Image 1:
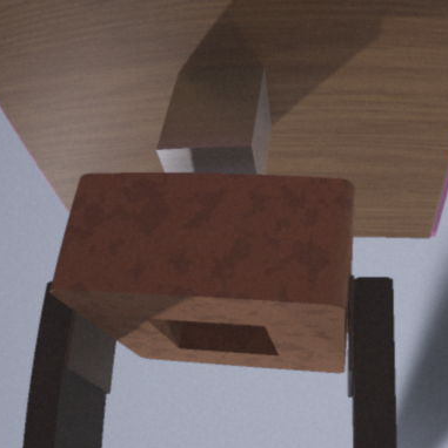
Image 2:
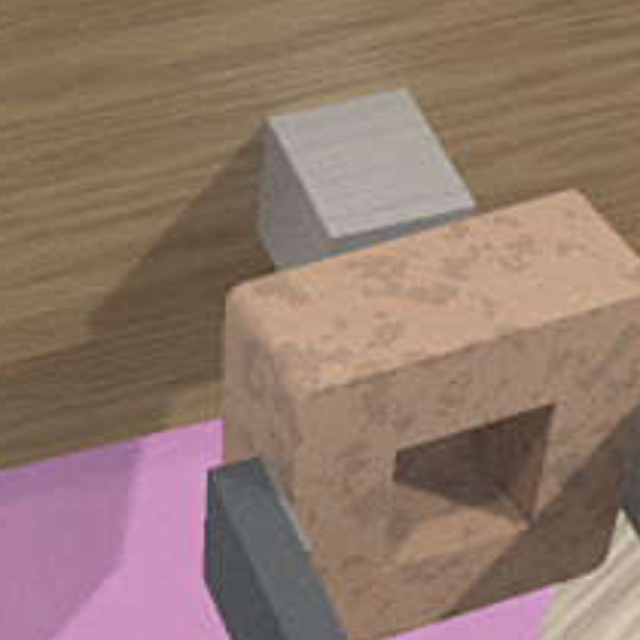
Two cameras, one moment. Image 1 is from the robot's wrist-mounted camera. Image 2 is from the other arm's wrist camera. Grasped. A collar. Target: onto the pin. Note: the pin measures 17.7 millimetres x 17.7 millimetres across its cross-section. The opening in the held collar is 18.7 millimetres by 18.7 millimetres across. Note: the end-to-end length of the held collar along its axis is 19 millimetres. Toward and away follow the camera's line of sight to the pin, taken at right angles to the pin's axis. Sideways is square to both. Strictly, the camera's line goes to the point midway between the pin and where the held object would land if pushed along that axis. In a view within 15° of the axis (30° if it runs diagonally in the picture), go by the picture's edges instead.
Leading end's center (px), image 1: (232, 235)
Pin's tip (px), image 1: (211, 177)
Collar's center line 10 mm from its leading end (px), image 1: (223, 289)
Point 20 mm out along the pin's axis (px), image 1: (197, 268)
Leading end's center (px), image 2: (389, 386)
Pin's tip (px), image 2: (394, 278)
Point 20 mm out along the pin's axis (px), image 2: (460, 399)
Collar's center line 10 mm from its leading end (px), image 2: (430, 440)
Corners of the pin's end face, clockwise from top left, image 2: (331, 238), (476, 205), (451, 316), (316, 348)
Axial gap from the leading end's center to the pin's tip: 14.3 mm
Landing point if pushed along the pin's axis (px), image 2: (344, 299)
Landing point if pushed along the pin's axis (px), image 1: (241, 171)
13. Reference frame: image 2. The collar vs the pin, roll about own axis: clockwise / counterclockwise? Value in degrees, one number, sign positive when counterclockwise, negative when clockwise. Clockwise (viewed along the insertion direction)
0
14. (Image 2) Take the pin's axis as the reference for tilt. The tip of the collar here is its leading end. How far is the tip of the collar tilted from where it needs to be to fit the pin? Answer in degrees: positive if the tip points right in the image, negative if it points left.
-6°
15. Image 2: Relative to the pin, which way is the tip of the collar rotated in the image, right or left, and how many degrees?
Left, 6 degrees
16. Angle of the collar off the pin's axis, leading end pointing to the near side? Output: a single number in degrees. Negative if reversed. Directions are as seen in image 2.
-4
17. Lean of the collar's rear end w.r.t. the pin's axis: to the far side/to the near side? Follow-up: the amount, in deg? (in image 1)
7 deg to the far side
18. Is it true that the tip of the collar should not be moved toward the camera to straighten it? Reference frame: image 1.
Yes
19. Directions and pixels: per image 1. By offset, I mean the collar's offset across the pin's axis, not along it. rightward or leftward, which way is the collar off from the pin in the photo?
rightward
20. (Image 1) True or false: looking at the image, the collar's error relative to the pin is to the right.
True
